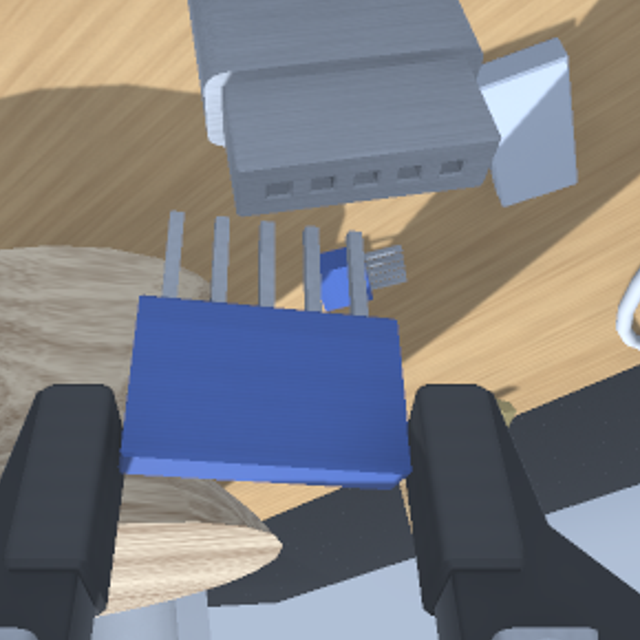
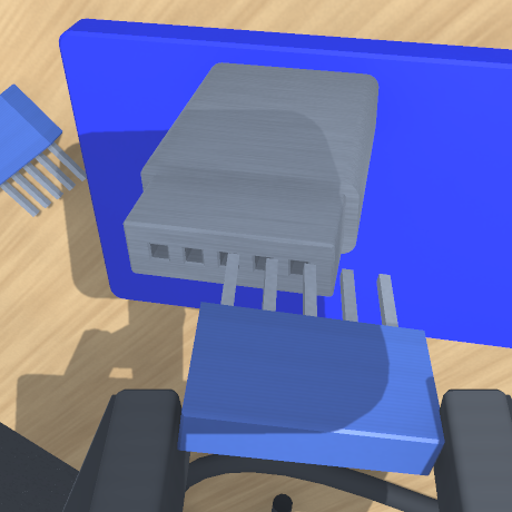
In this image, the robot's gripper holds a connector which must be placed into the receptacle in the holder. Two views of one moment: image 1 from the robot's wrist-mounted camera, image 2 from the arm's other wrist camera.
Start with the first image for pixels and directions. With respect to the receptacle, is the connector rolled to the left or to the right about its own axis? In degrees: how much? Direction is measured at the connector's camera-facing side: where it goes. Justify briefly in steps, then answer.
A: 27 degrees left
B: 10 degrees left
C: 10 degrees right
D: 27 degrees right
Across its leading end, its midline runs from [170, 214] to [360, 235]
Matched to the receptacle, that would run from [170, 223] to [363, 226]
So it's rolled about 10° to the right
Answer: C
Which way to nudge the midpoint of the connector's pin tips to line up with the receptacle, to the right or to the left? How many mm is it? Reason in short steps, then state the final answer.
Leading end at [266, 224], receptacle at [367, 179]
Gap along the axis ≈ 2.6 mm
Pushed straight in, it lands at [263, 205]
Its miss has a component of 107.3 px to the left
Scale that way ≈ 8.75 px/mm
Offset = 107.3 / 8.75 = 12.3 mm
Answer: 12.3 mm right
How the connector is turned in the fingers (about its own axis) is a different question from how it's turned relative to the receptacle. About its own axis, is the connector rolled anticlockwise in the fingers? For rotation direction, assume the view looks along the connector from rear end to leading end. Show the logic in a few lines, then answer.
Across its leading end, its midline runs from [170, 214] to [360, 235]
Square in the fingers, that would run from [170, 224] to [363, 225]
So it's rolled about 11° clockwise
Answer: no
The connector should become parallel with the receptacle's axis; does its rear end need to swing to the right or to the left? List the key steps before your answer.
Leading end at [266, 224]
20 mm back along its center line: [265, 400]
If it were straight, that would be at [299, 397]
The difference has a component of 33.9 px to the left
At about 10.25 px/mm, that's 33.9 / 10.25 = 3.3 mm
Its rear end leans asin(3.3 / 20) = 9° that way, so its leading end points to the right
Answer: right
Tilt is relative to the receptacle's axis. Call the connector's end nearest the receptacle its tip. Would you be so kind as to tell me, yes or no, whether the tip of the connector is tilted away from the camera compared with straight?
Yes
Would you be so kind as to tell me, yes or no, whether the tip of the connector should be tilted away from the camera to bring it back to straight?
No
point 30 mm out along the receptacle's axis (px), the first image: [446, 447]
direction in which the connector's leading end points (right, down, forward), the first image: [0.01, -0.79, 0.61]
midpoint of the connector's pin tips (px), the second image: [309, 268]
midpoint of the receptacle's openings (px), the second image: [228, 260]
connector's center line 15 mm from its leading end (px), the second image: [310, 355]
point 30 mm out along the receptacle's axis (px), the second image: [152, 446]
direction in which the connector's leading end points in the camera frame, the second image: [-0.01, -0.57, 0.82]
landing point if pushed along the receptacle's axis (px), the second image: [312, 255]
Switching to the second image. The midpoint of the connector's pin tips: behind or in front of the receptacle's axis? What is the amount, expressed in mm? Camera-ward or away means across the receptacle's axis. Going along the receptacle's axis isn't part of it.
5.7 mm in front
